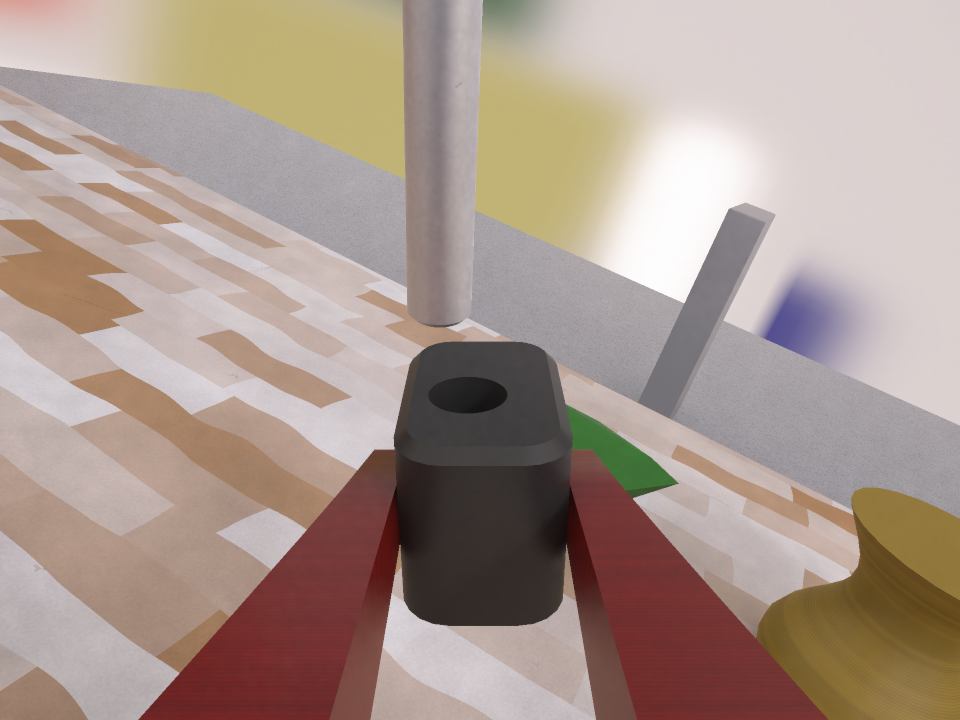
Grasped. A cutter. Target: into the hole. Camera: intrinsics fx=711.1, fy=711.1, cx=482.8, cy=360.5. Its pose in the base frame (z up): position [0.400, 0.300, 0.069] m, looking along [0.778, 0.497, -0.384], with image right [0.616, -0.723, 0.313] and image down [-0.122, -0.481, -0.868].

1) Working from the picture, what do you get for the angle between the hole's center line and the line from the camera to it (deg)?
62°
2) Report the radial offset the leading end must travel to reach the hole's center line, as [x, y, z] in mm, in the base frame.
[0.2, -5.0, 1.3]
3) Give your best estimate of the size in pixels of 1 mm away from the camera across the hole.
3.1
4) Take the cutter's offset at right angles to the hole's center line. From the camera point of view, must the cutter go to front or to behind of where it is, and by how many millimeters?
To front, 3.3 mm
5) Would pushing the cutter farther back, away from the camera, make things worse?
Yes
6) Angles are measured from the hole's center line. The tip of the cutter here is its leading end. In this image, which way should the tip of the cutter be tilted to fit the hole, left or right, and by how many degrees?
Right, 2 degrees
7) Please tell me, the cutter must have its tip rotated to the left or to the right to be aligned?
To the right.
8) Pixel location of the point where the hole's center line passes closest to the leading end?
(467, 323)
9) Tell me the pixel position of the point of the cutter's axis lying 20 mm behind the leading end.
(440, 182)
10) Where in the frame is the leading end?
(439, 315)
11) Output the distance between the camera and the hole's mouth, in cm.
10.8 cm
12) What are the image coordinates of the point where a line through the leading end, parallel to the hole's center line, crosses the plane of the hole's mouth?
(441, 385)
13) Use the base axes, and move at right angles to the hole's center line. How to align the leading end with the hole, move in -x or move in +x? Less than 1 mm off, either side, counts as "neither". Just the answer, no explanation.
neither
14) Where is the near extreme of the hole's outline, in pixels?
(468, 413)
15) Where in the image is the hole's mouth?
(467, 394)
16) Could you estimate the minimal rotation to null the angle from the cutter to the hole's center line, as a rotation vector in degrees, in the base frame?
[-6, 3, -2]
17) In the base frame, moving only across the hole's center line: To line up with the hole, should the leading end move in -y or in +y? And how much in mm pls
-y, 5.0 mm
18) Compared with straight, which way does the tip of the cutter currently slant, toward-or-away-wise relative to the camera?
Away from the camera
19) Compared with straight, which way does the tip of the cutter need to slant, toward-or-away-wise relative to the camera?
Toward the camera
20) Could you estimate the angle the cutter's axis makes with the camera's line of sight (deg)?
62°
